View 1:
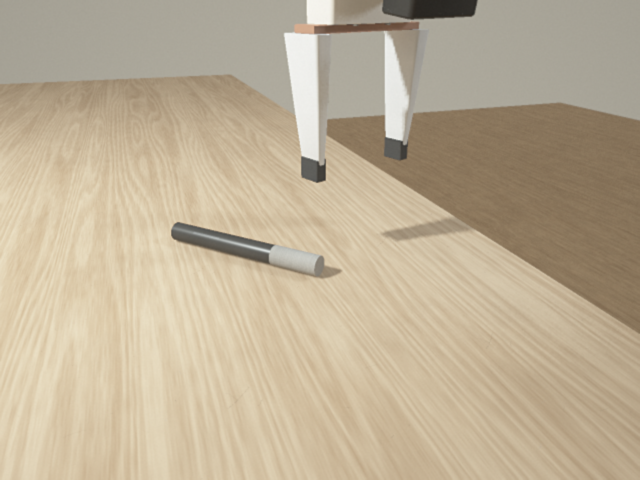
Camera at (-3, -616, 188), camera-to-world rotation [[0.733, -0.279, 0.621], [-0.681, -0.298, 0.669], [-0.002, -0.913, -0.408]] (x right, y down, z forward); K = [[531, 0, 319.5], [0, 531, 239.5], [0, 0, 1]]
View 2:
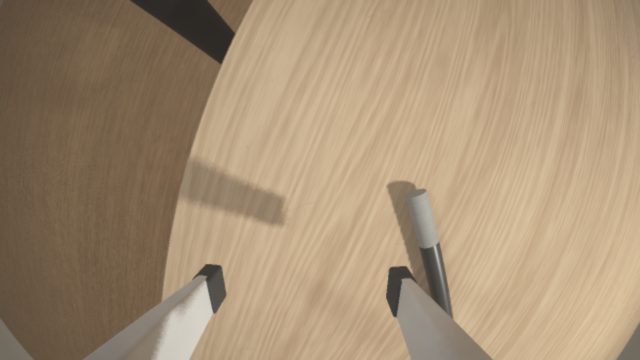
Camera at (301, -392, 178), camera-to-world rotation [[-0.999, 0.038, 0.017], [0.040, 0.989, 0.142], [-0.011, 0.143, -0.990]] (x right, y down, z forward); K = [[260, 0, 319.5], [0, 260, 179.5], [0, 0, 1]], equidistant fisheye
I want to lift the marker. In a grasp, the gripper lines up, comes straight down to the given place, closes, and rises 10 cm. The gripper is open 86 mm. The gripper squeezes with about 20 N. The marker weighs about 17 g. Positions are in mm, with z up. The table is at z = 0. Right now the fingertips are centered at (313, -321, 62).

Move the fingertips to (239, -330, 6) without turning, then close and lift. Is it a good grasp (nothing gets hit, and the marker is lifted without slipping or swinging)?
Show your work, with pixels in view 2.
Open fingertips: (354, 229) and (462, 224)
Their height above the table: 6 mm
Way in: clear.
The fingers overlap it by 10 mm from their tips.
Width at the pads: 24 mm
Once gripped, the pads press on it head-on.
Weight: about 17 g
Center of mass: (435, 273), 42 mm horizontally from the middle of where it's gripped
The pads can hold that.
Answer: Yes.

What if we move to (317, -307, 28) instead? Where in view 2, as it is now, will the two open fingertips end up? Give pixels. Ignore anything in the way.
(239, 274) and (369, 276)

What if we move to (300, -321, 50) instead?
(253, 272) and (405, 270)
